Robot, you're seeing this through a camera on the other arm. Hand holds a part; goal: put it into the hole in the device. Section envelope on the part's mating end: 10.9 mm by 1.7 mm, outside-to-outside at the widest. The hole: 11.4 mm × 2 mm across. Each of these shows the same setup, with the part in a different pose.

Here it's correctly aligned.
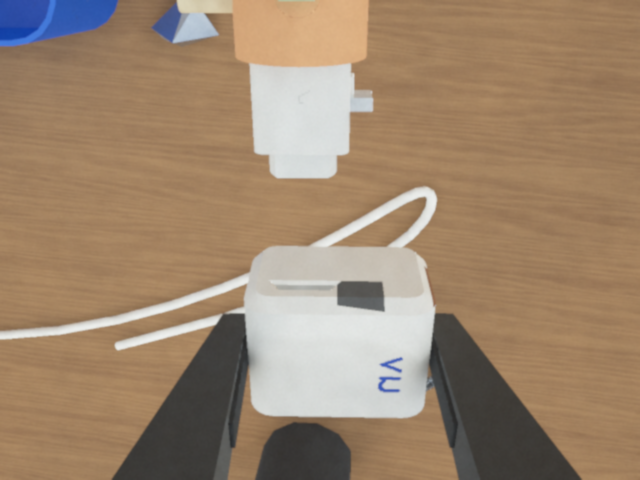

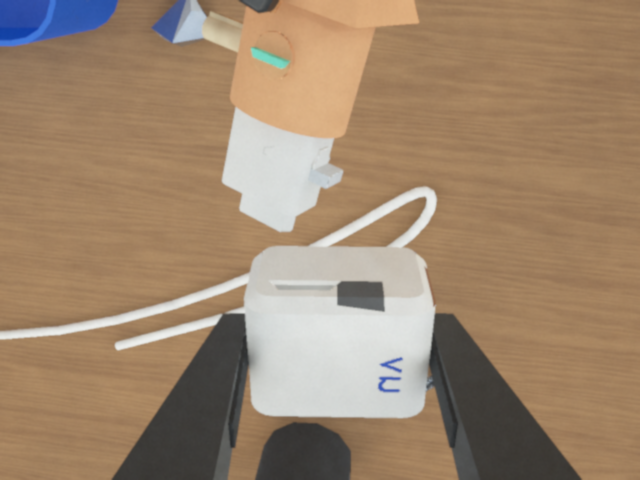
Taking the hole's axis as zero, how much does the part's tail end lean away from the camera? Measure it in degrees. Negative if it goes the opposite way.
-2
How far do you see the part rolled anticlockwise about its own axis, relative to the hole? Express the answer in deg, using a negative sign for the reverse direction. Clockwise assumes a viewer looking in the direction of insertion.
-29
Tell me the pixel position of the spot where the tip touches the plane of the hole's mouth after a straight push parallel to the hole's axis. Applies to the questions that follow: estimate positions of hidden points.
(266, 285)

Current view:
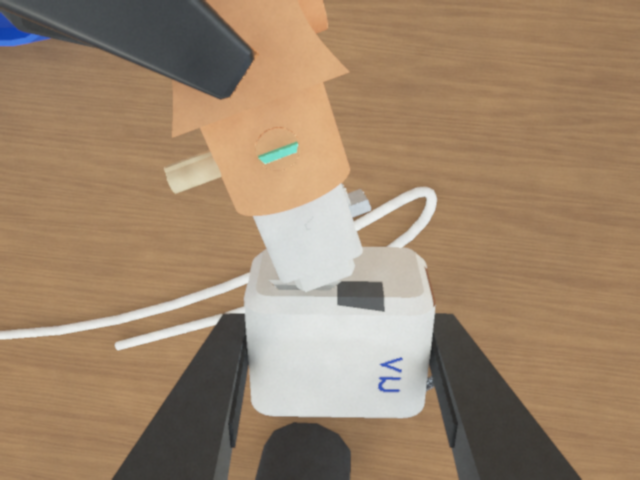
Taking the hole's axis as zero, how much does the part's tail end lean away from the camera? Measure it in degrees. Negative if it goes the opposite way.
-2
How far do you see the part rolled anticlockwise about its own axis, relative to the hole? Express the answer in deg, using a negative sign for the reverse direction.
12
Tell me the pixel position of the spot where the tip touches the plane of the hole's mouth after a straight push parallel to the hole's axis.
(327, 292)

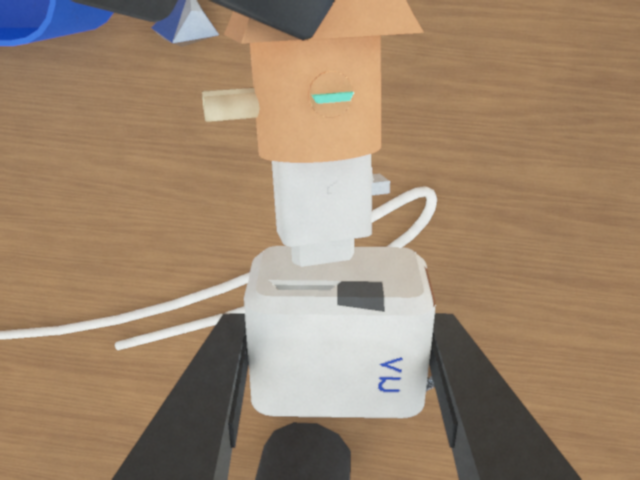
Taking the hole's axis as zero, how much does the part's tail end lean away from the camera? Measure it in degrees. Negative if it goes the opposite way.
6
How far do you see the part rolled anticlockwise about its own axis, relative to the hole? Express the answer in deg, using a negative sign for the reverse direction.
16
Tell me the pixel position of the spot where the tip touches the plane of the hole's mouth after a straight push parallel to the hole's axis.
(324, 297)

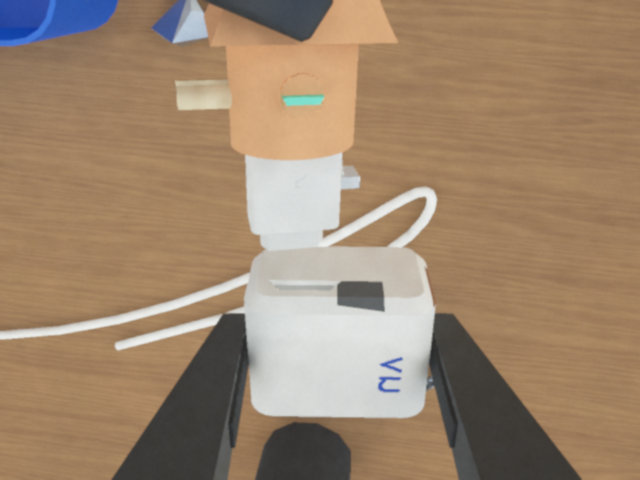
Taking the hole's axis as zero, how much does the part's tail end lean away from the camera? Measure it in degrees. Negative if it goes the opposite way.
-1
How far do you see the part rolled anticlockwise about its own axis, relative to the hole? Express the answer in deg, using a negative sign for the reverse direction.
13
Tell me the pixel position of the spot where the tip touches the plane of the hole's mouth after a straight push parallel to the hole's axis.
(293, 285)

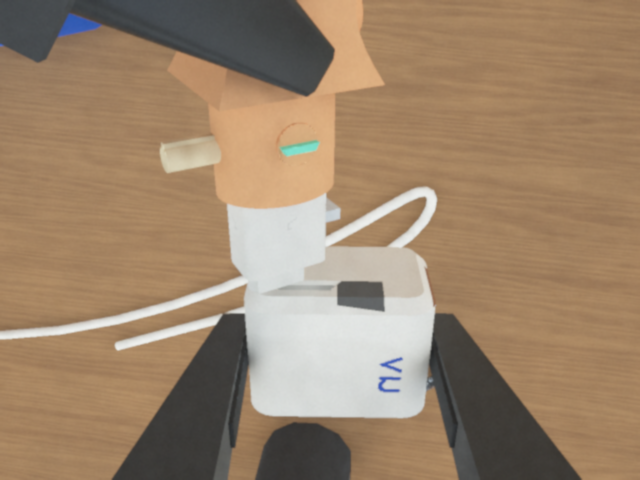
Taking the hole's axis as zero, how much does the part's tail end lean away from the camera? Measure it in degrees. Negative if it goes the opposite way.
-2
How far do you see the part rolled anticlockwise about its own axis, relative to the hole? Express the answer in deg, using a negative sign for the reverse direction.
30
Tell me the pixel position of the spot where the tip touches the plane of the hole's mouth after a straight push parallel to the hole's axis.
(279, 292)

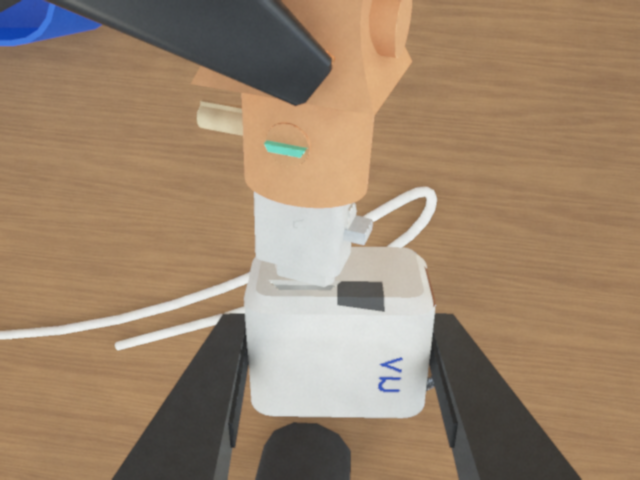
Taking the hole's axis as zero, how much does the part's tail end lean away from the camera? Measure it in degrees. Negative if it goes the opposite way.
-6
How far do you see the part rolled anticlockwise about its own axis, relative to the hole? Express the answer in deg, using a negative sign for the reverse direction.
-18
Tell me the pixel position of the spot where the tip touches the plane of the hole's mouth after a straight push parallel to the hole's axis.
(303, 295)

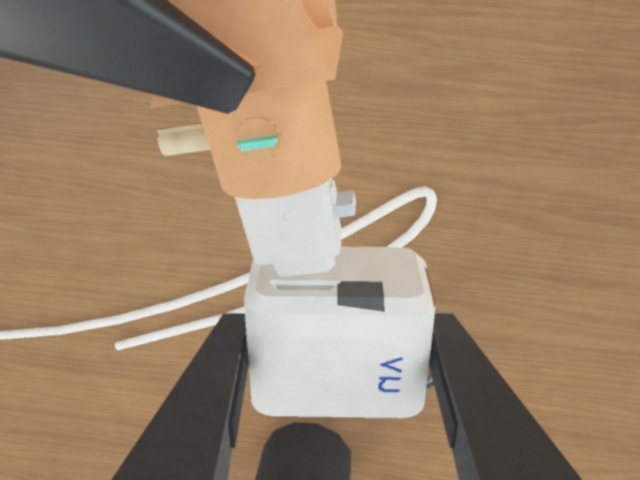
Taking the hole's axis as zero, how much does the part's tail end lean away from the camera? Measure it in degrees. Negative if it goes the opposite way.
-4
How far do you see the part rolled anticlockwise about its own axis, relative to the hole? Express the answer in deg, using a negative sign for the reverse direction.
-4
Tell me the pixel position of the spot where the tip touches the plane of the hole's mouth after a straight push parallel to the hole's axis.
(305, 290)
